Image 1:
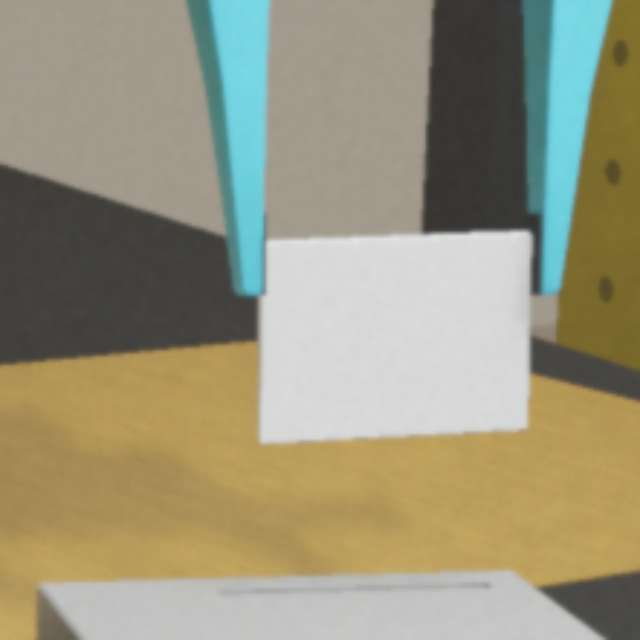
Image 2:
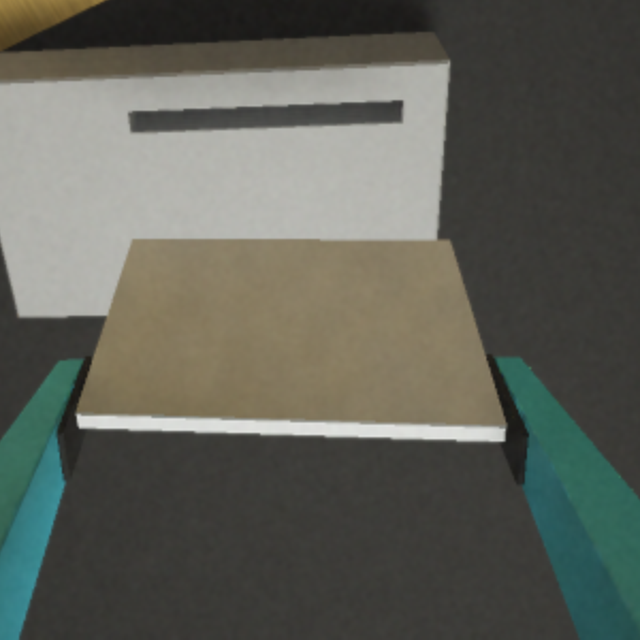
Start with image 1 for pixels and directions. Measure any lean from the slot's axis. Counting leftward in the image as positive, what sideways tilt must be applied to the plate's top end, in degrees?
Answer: -2°
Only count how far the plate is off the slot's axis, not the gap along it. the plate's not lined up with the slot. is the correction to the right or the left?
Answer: to the left
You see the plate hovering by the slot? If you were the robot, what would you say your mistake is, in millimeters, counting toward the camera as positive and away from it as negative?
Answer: +6.6 mm
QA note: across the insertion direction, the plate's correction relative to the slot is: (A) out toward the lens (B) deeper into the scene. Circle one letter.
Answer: B
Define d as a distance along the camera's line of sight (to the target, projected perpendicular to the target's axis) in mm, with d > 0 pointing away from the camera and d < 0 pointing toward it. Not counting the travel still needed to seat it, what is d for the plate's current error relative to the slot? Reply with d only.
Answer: -6.6
